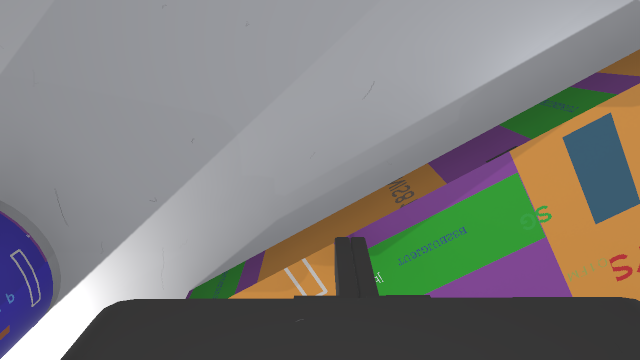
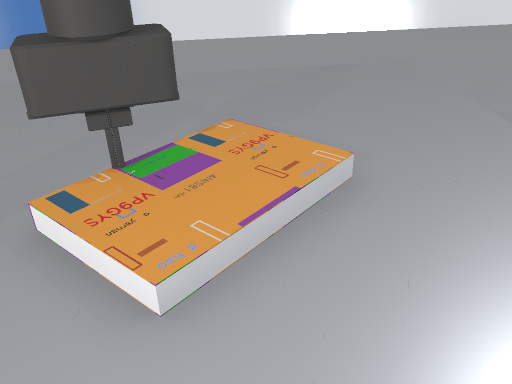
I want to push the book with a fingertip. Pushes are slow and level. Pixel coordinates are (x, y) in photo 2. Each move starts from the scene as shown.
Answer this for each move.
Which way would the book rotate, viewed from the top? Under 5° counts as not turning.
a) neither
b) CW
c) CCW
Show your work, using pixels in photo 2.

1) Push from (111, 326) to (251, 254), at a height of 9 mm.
Center of mass: (205, 188)
Looking along the push, its line passes 86 mm right of the center of mass.
Pushing on the right turns it counterclockwise.
Answer: c

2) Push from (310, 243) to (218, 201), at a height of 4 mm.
Center of mass: (205, 188)
Looking along the push, its line passes 1 mm right of the center of mass.
That leaves almost no lever to turn it.
Answer: a

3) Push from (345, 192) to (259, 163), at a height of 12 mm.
Center of mass: (205, 188)
Looking along the push, its line passes 58 mm right of the center of mass.
Pushing on the right turns it counterclockwise.
Answer: c

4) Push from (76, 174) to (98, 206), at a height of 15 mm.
Center of mass: (205, 188)
Looking along the push, its line passes 77 mm right of the center of mass.
Pushing on the right turns it counterclockwise.
Answer: c

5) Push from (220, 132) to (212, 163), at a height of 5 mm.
Center of mass: (205, 188)
Looking along the push, its line passes 1 mm right of the center of mass.
The fingertip meets that side 52° from head-on, so it slides along it, and the force ends up left of the center of mass.
That turns it clockwise.
Answer: b

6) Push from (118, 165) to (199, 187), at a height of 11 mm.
Center of mass: (205, 188)
The line of the push goes through the center of mass.
That leaves almost no lever to turn it.
Answer: a

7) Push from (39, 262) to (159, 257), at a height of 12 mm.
Center of mass: (205, 188)
Looking along the push, its line passes 85 mm right of the center of mass.
Pushing on the right turns it counterclockwise.
Answer: c

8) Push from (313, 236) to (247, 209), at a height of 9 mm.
Center of mass: (205, 188)
The line of the push goes through the center of mass.
That leaves almost no lever to turn it.
Answer: a
